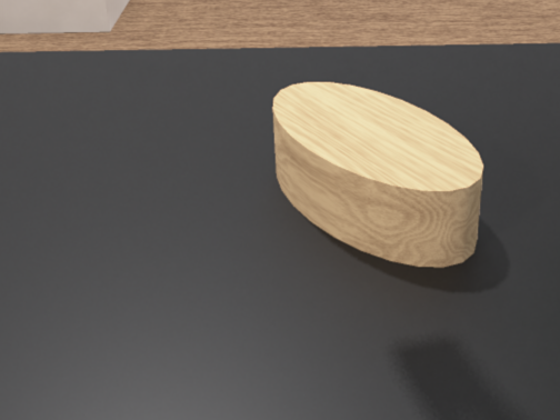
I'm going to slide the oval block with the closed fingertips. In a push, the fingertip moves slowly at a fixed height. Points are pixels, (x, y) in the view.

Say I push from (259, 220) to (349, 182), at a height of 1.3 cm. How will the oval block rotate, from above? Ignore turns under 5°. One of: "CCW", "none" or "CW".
none
